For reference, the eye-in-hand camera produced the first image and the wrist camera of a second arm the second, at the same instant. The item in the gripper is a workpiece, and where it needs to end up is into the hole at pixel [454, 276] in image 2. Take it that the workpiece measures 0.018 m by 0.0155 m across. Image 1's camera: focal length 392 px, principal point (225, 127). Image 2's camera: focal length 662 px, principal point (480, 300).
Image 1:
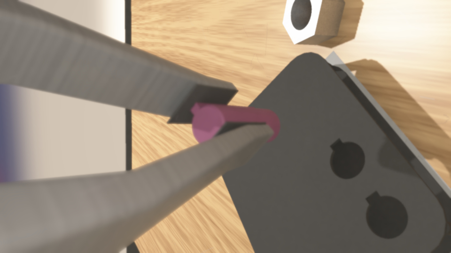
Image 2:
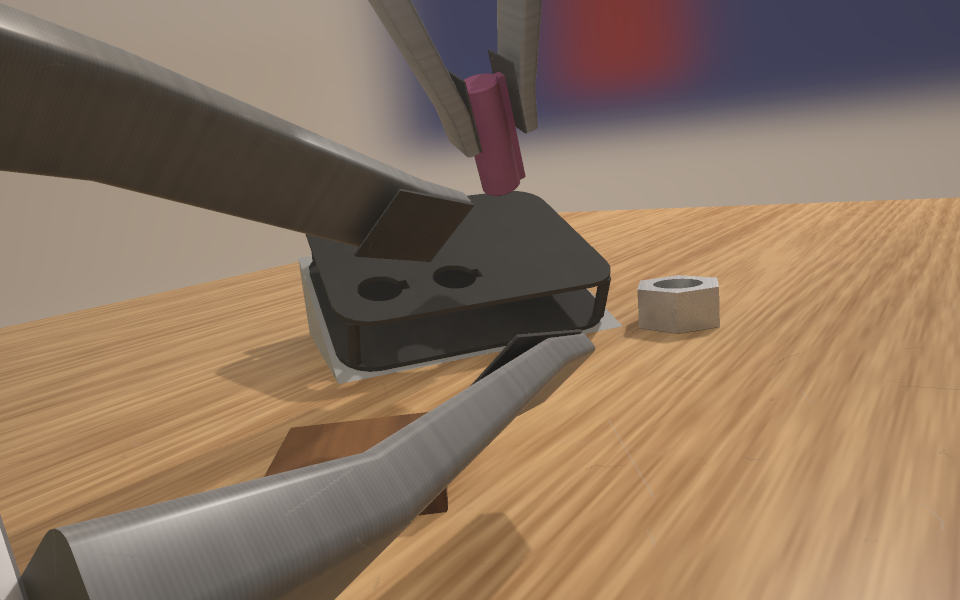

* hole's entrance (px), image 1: (346, 160)
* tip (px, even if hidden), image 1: (265, 125)
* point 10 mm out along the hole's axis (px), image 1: (335, 156)
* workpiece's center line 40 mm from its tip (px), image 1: (213, 125)
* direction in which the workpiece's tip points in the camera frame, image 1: [0.57, 0.00, 0.82]
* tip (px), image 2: (501, 186)
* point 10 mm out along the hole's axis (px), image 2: (455, 255)
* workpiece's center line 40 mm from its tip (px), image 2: (479, 92)
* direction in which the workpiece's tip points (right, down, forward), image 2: [0.22, 0.75, 0.63]
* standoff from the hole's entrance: 31.4 mm
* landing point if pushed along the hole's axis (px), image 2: (496, 253)
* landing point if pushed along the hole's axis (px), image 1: (304, 139)
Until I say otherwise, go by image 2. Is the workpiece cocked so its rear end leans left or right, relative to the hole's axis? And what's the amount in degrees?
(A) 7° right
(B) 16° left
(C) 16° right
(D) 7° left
B
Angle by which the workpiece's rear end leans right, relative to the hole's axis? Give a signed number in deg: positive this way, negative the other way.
-16
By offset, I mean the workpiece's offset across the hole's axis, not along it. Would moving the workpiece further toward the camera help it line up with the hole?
Yes
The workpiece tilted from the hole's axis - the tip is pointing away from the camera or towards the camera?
away
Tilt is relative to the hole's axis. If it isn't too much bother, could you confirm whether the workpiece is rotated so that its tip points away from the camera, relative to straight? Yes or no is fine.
Yes
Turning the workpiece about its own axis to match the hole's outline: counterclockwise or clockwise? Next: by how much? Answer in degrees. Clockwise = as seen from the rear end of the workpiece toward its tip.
clockwise, 3°
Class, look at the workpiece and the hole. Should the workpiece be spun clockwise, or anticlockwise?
clockwise
